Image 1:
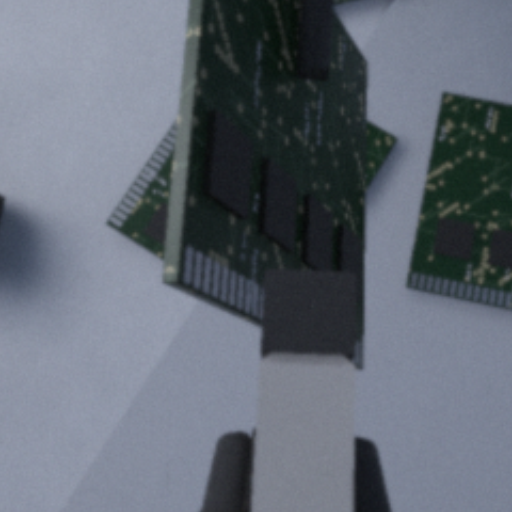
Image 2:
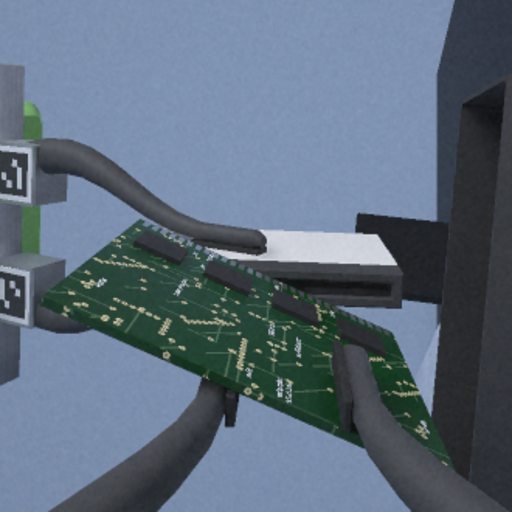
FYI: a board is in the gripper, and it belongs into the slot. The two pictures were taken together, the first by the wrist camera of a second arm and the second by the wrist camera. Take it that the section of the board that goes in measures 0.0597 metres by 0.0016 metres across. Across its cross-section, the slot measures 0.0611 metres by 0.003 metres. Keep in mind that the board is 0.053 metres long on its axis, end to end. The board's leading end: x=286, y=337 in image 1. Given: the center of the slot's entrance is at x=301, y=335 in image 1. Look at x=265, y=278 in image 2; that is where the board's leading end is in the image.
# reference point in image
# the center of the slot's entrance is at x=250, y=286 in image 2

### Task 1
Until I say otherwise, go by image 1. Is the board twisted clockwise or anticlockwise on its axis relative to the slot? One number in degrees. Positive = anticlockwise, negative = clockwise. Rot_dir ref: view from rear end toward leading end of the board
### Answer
-22
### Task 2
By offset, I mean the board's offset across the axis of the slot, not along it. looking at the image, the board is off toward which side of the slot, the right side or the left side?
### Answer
the left side
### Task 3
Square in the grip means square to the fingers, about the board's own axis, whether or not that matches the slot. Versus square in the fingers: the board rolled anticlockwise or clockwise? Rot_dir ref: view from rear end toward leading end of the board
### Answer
Clockwise
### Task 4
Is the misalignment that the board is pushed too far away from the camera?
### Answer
Yes
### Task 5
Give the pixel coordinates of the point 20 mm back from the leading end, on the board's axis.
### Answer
x=293, y=186
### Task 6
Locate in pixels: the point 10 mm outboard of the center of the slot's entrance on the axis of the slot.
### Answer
x=304, y=254
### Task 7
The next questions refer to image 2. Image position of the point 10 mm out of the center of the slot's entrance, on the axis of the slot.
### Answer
x=247, y=300
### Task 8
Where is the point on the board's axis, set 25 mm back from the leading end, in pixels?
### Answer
x=260, y=318
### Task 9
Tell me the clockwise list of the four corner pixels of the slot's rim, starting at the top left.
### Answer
x=109, y=273, x=392, y=284, x=391, y=298, x=108, y=287
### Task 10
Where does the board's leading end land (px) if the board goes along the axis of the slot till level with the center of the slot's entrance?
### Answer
x=265, y=278
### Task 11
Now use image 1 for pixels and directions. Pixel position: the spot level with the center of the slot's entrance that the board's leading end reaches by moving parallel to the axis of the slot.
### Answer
x=286, y=338
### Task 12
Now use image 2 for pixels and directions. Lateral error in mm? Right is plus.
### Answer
3 mm
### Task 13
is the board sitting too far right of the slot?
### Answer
yes
